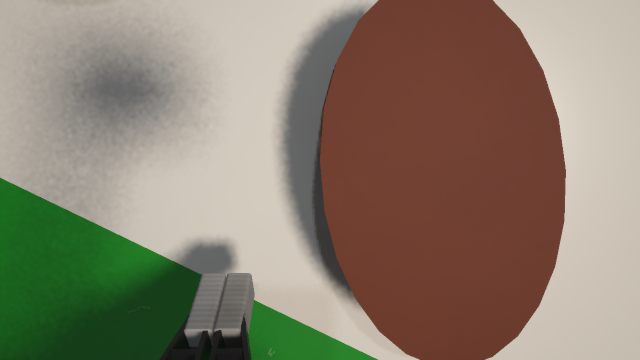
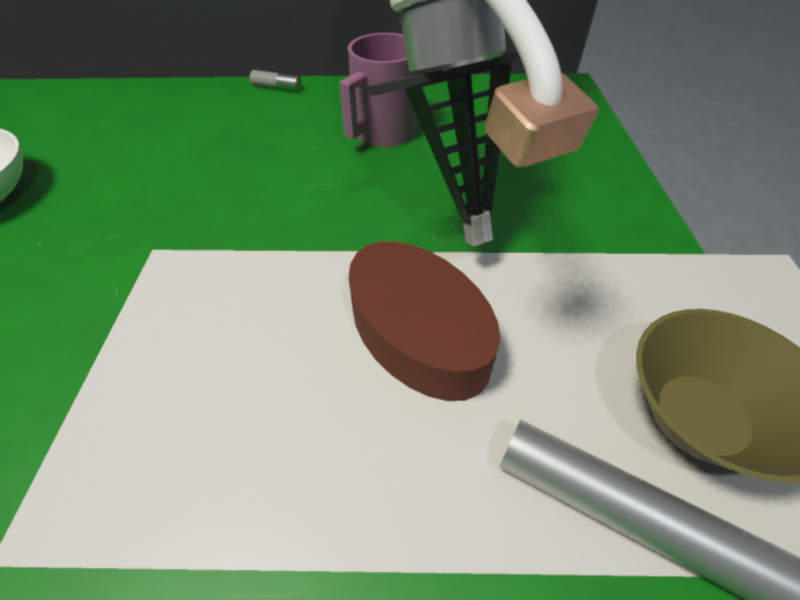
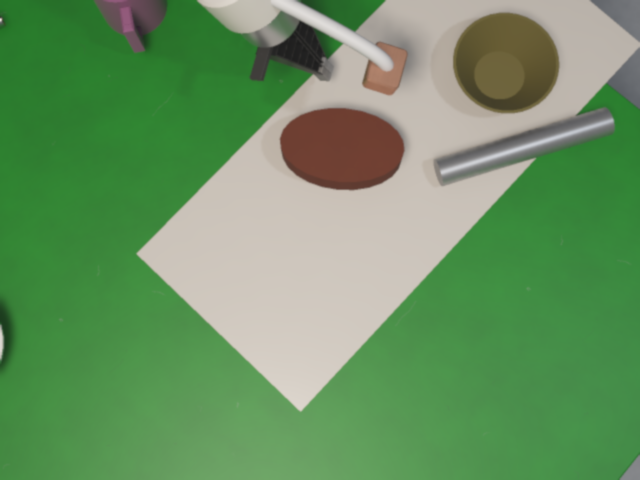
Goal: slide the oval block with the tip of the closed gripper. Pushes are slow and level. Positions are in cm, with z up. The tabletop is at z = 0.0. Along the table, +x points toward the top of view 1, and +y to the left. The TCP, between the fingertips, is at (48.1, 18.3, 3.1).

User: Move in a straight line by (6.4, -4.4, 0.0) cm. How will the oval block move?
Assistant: It slides, and turns clockwise by about 20° (seen from above).

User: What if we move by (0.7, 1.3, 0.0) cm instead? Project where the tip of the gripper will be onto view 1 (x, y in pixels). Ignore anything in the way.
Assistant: (192, 266)

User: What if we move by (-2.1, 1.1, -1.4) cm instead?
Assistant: (213, 315)
